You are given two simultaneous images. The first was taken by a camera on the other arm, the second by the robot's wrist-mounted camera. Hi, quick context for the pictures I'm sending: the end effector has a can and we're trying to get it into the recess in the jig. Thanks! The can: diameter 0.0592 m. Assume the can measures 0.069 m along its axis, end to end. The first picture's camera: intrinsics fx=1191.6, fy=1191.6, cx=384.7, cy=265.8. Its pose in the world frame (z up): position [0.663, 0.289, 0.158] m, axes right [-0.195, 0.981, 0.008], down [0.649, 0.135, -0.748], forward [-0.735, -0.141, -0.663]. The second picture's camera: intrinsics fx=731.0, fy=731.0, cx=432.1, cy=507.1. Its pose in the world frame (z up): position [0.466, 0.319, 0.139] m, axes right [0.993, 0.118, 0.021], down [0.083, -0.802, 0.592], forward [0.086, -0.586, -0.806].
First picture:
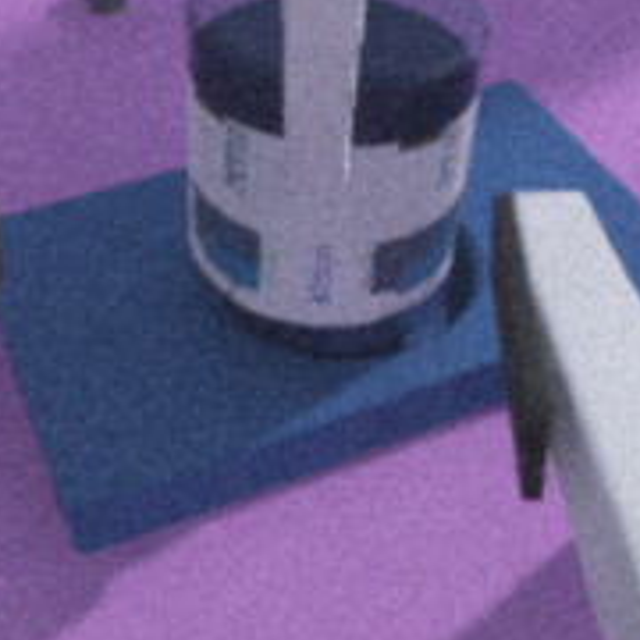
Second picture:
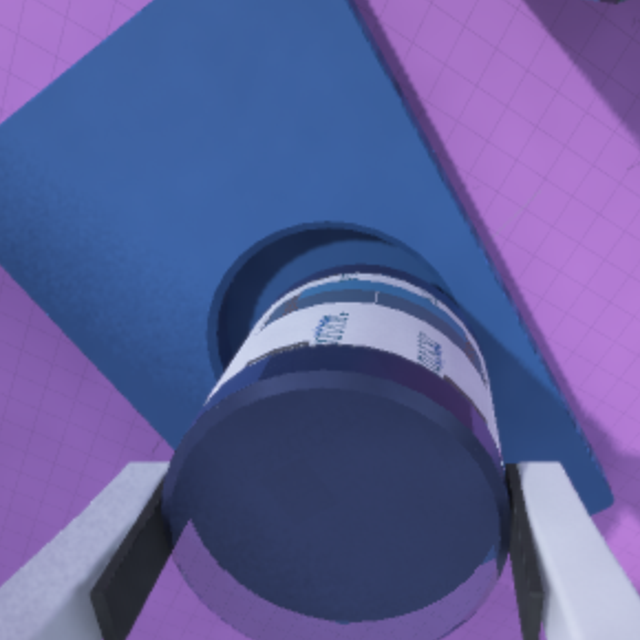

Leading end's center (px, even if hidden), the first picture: x=320, y=269
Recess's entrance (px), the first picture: x=348, y=263
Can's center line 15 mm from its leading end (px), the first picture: x=323, y=219
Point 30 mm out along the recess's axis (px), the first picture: x=347, y=162
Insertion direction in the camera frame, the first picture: [-0.01, 0.75, 0.66]
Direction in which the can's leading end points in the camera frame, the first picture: [-0.09, 0.75, 0.65]
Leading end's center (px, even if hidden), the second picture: x=367, y=383
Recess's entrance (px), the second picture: x=338, y=355
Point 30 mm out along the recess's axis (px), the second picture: x=326, y=414
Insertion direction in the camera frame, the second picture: [-0.02, -0.59, 0.81]
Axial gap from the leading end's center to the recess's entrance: 4.0 mm
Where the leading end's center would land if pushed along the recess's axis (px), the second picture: x=368, y=376
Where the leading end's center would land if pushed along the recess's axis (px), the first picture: x=320, y=282
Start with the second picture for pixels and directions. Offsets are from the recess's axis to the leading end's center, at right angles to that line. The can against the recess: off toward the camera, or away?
away
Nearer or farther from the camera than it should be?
farther
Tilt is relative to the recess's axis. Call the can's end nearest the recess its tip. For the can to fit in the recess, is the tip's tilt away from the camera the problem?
Yes
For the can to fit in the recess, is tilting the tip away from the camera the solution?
No
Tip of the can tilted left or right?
Right
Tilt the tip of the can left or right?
Left
